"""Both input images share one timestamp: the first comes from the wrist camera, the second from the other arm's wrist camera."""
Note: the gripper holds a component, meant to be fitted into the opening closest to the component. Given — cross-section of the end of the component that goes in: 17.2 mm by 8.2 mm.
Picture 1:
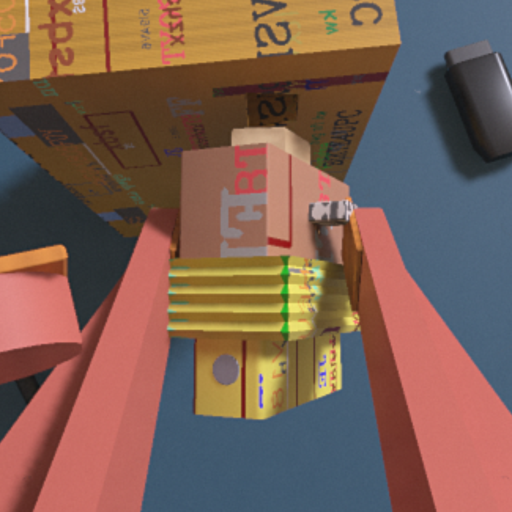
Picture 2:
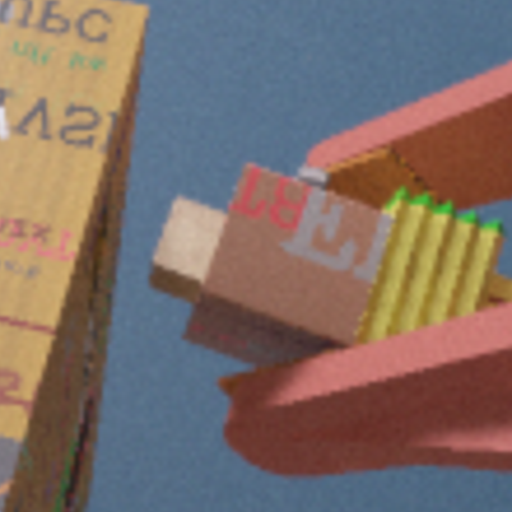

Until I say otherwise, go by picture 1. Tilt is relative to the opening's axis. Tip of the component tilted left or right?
Right

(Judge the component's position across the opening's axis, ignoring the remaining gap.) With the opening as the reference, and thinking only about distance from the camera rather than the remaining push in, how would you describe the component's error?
Closer to the camera than the target

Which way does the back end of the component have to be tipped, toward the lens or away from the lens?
Toward the lens

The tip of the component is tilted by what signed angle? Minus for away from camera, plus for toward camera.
+5°
